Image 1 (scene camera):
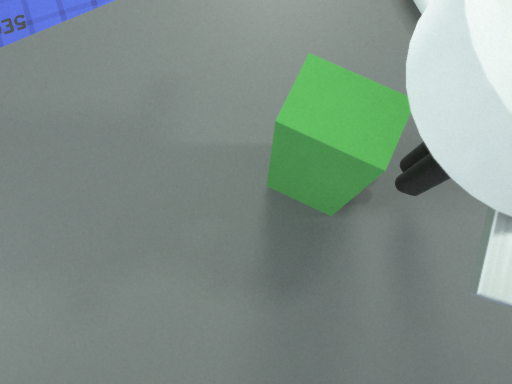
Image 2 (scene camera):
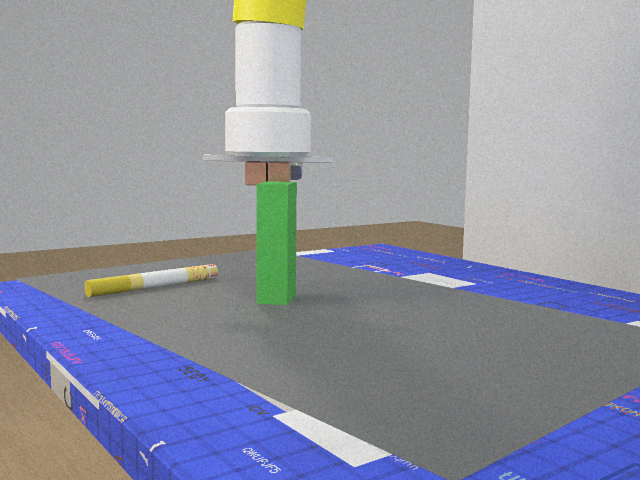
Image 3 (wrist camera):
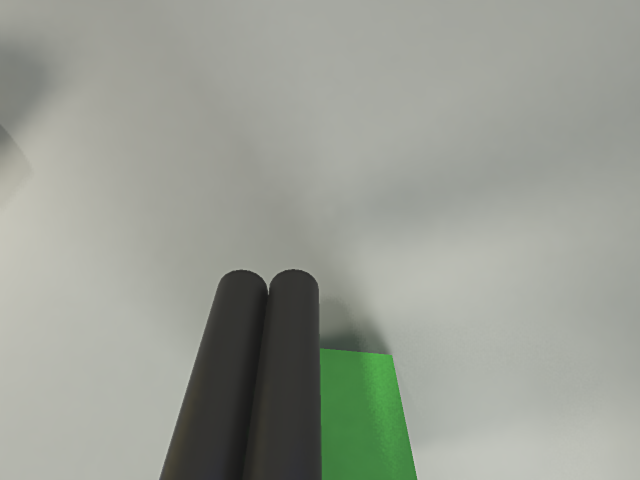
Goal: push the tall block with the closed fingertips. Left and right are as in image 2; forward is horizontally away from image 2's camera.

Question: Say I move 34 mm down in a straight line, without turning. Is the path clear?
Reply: No.
